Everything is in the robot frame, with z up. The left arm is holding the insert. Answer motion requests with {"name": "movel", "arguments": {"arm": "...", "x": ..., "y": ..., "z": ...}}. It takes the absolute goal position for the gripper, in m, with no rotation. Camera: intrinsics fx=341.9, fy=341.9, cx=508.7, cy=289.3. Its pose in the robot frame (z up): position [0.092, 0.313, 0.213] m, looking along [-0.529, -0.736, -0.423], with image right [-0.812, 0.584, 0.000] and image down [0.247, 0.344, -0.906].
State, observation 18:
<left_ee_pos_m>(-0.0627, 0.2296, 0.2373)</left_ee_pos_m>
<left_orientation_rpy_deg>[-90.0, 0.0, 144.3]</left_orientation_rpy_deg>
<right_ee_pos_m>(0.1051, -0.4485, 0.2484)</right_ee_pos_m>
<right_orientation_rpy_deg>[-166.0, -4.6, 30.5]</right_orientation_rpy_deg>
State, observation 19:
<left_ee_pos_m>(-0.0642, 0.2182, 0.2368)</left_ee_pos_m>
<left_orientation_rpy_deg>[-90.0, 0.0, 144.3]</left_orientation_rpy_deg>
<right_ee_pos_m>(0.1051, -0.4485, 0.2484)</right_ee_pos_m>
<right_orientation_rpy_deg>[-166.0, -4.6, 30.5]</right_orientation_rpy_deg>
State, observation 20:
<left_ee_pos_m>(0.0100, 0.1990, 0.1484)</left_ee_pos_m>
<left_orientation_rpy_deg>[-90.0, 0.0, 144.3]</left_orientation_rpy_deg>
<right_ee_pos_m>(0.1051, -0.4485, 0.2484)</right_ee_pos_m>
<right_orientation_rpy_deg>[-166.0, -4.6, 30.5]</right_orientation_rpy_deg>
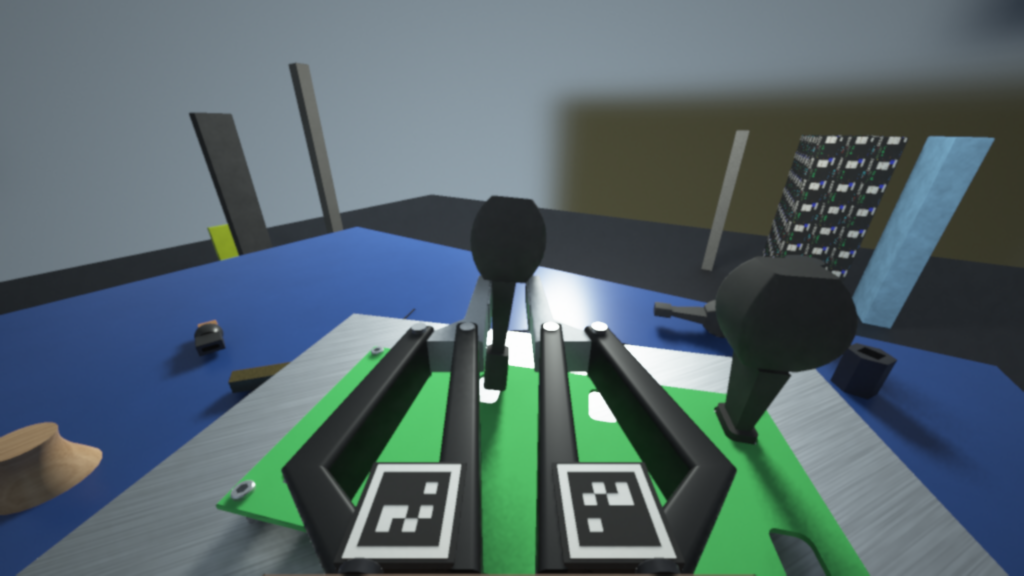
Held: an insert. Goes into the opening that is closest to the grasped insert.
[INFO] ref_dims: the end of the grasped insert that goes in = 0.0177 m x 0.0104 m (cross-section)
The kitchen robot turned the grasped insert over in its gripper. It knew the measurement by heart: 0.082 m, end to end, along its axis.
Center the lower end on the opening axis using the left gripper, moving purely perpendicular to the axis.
{"name": "movel", "arguments": {"arm": "left", "x": 0.0109, "y": 0.1943, "z": 0.1484}}
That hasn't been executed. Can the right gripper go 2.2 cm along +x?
{"name": "movel", "arguments": {"arm": "right", "x": 0.1271, "y": -0.4485, "z": 0.2484}}
